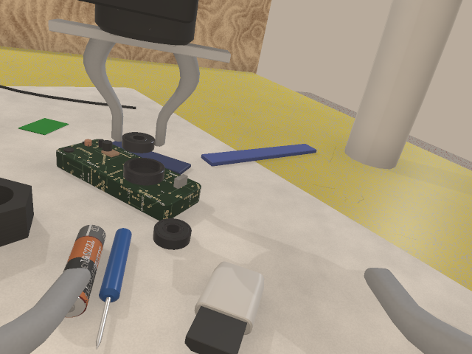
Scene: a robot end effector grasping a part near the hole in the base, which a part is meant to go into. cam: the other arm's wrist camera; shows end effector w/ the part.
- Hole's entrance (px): (144, 165)
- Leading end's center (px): (138, 146)
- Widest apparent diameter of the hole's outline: 34 px
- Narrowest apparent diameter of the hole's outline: 14 px
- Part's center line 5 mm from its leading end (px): (138, 140)
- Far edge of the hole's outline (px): (145, 159)
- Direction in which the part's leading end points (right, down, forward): [-0.19, 0.88, 0.43]
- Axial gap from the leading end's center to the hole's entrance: 9.8 mm
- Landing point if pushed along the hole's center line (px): (137, 159)
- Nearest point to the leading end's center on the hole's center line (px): (145, 153)
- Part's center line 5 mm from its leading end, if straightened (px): (138, 140)
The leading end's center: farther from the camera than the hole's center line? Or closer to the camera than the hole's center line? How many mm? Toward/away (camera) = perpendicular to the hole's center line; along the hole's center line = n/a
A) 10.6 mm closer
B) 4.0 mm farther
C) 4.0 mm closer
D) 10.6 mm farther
D
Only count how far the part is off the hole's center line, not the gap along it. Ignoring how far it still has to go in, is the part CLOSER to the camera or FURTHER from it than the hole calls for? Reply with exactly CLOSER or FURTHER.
FURTHER
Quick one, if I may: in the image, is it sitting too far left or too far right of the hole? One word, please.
left
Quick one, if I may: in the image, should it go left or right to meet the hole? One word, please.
right
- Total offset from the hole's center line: 12.0 mm
